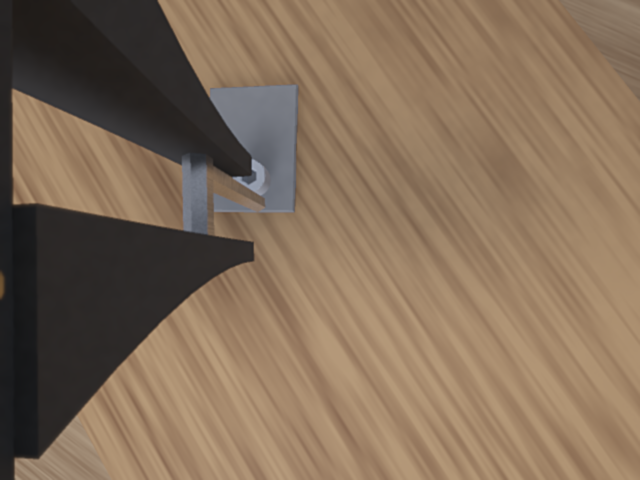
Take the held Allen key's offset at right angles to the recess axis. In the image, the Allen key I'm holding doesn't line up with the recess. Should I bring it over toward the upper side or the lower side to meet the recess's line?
upper
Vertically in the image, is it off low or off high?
Low
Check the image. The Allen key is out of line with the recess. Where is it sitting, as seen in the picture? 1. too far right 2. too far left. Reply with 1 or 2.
1
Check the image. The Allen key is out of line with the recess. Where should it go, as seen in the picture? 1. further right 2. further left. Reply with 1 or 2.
2
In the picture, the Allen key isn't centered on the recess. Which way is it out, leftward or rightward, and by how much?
Rightward, 9.5 mm
